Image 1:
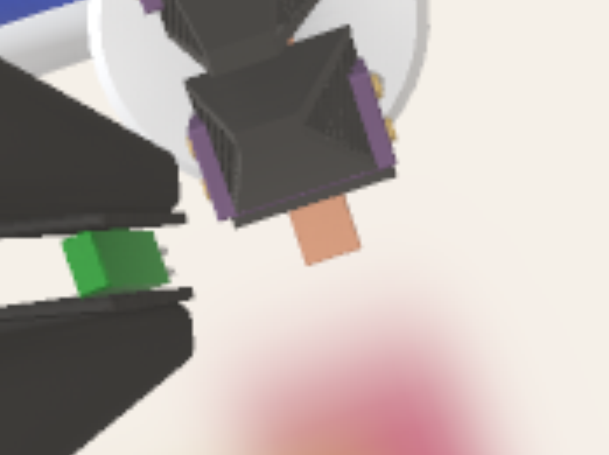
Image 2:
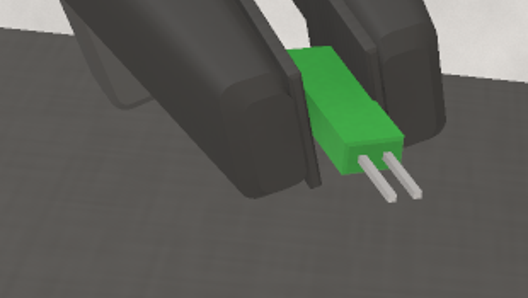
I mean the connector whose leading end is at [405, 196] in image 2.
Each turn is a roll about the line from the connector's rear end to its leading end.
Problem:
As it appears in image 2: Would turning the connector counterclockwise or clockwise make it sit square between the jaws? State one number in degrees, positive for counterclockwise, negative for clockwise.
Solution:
15
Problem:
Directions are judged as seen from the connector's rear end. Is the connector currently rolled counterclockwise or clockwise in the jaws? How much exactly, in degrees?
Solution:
counterclockwise, 15°
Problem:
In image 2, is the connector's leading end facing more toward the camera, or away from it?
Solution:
toward
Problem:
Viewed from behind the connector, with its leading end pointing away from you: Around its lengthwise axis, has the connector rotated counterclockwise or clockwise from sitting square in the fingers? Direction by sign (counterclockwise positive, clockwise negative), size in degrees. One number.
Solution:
15
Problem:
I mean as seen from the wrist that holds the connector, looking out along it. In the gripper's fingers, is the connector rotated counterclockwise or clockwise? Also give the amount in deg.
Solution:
counterclockwise, 15°
